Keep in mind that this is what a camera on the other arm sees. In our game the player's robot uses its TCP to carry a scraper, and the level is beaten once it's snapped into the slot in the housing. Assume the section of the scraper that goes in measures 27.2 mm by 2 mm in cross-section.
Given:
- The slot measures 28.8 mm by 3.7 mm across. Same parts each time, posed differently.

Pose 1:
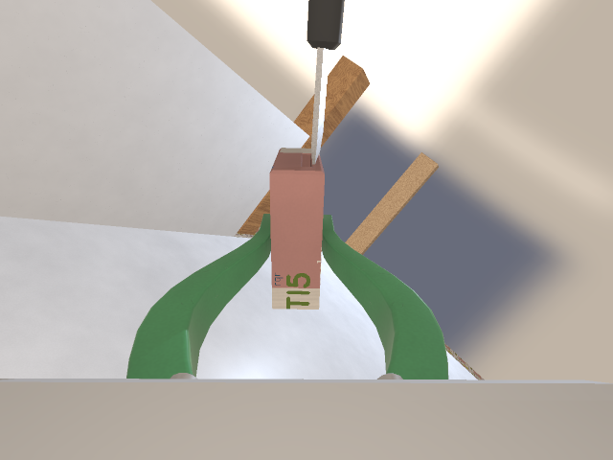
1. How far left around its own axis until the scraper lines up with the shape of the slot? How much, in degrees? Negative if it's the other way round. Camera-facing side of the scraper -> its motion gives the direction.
-8
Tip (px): [316, 157]

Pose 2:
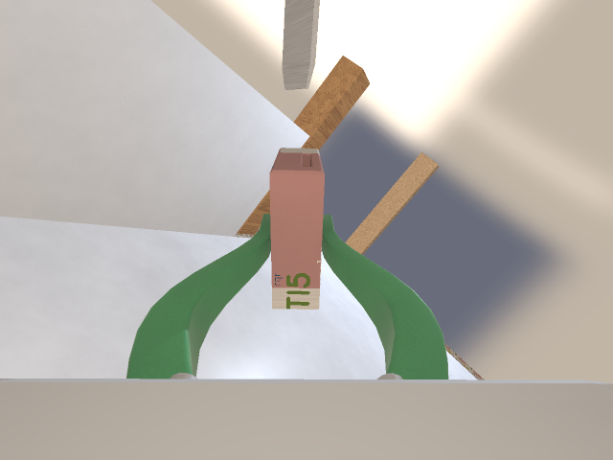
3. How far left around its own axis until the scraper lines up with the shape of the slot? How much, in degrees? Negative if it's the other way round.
24
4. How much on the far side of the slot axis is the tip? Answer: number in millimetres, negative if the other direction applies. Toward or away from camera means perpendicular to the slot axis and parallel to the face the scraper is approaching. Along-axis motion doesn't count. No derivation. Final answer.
2.3
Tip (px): [295, 89]

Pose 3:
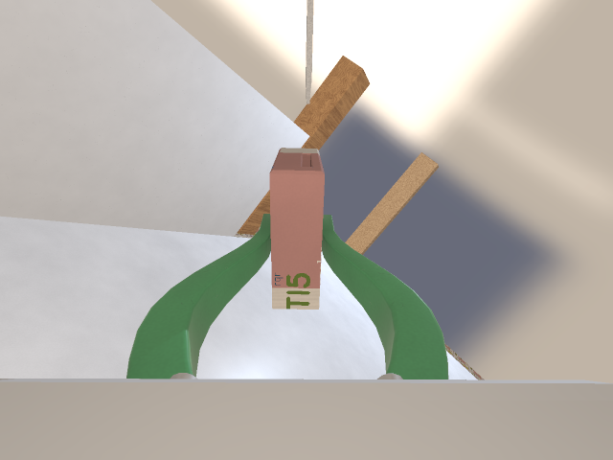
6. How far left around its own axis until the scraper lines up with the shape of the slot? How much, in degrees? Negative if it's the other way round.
0
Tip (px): [307, 102]

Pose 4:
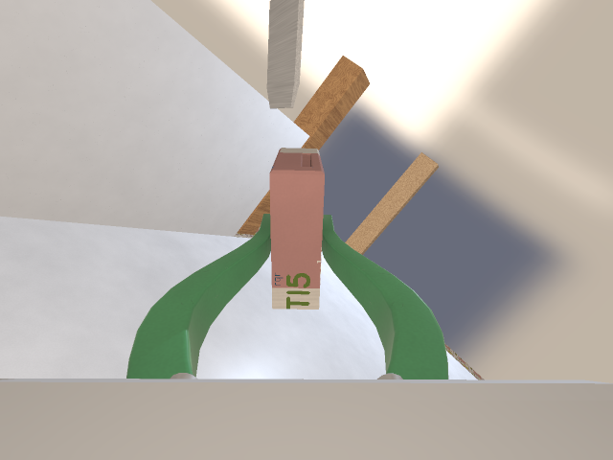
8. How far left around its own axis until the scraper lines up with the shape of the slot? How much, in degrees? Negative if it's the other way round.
26
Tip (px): [280, 108]

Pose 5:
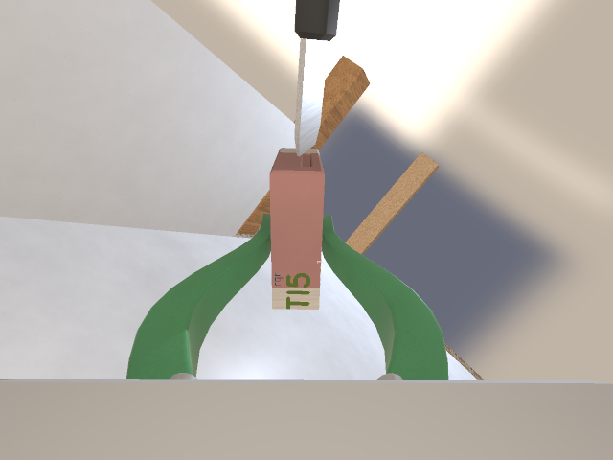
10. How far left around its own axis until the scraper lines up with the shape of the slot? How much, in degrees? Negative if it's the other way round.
-19
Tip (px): [306, 149]

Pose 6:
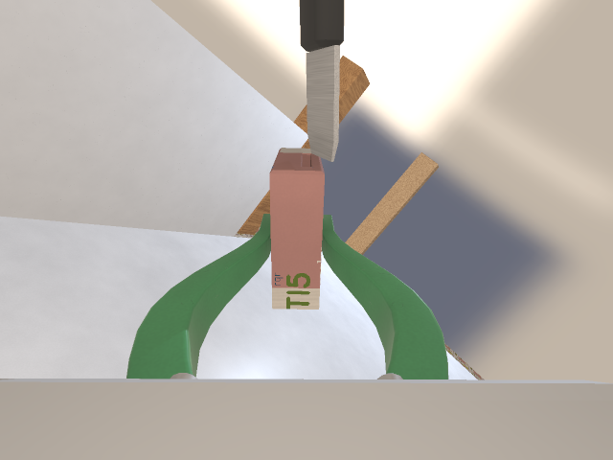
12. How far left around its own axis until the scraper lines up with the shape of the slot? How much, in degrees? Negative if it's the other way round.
20
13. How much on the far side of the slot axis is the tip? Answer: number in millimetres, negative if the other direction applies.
0.5
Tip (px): [321, 157]
